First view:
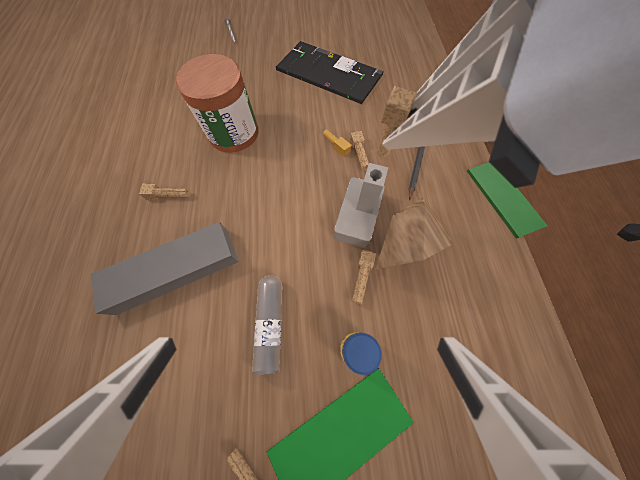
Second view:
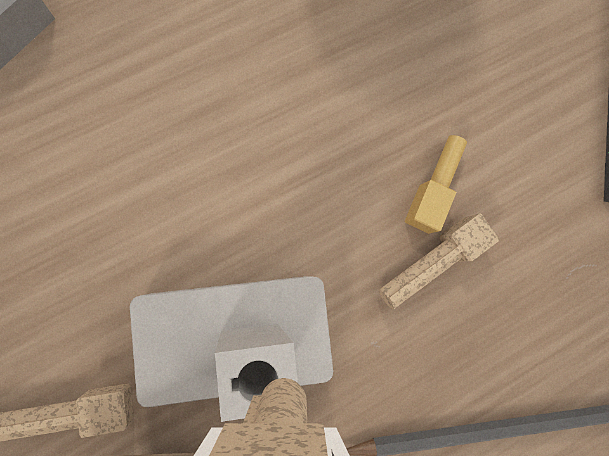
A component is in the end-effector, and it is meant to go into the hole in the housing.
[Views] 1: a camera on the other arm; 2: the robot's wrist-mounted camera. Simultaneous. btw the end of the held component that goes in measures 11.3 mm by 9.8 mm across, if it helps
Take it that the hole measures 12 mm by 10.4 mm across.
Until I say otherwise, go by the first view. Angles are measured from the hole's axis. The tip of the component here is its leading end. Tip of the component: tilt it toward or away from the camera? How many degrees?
Toward, 8°
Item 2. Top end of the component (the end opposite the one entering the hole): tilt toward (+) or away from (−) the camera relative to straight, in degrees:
8°
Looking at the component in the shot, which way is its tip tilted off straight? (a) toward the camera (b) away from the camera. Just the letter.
b
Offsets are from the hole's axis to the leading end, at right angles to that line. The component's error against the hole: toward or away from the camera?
Away
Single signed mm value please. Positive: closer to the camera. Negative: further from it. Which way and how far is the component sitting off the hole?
-4.5
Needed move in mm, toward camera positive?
4.5 mm
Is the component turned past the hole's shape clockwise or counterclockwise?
clockwise
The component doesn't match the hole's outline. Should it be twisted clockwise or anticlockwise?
anticlockwise
